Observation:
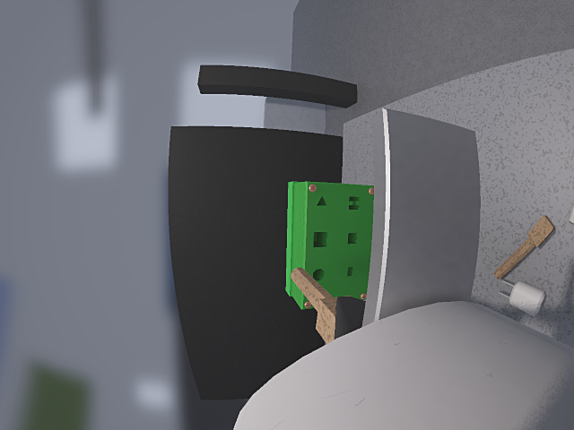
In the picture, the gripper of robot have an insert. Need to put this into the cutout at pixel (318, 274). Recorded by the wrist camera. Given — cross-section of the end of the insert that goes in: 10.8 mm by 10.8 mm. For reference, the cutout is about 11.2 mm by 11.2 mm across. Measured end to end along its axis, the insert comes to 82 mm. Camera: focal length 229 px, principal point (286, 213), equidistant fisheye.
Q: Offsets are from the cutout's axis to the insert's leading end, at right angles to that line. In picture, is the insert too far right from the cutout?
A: No
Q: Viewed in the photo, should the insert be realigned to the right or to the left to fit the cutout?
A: Right
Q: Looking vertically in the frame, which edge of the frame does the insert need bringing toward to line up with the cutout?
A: The bottom edge
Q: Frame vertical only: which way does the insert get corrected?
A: Toward the bottom
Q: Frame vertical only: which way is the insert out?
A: Toward the top
